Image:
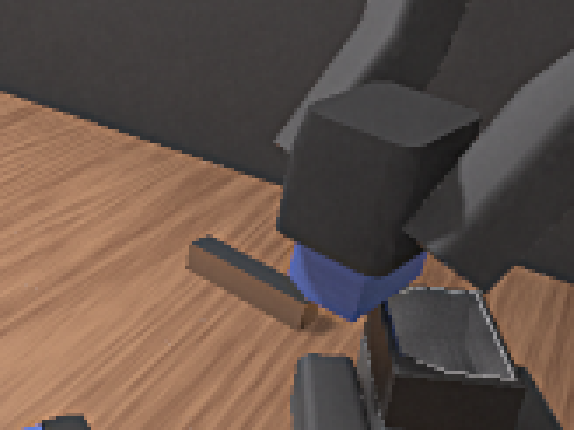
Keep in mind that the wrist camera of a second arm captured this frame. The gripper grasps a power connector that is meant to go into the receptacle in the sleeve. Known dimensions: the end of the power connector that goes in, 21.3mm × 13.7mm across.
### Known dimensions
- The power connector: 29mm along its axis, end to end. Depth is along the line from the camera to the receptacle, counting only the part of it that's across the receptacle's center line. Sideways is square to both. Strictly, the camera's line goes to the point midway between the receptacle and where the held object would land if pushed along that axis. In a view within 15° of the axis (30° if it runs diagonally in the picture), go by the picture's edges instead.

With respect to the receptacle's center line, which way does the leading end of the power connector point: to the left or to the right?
left

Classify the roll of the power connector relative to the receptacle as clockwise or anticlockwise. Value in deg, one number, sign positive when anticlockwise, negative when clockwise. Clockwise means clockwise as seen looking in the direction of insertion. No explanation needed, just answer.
-37

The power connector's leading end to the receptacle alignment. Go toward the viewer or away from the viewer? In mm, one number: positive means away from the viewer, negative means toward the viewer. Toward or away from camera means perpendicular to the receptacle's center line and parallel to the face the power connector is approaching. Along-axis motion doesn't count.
-3.5

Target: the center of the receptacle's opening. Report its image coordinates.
(442, 327)

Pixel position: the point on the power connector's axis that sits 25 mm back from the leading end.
(388, 137)

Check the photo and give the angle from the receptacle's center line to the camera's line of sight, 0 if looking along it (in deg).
58 deg

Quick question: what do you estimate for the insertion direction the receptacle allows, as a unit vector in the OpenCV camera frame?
[-0.01, 0.89, 0.45]

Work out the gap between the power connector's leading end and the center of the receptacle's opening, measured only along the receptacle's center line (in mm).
2.9 mm

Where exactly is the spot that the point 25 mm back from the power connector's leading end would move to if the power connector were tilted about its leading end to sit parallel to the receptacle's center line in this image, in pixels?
(374, 135)

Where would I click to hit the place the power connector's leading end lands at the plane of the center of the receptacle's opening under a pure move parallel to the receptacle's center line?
(347, 294)
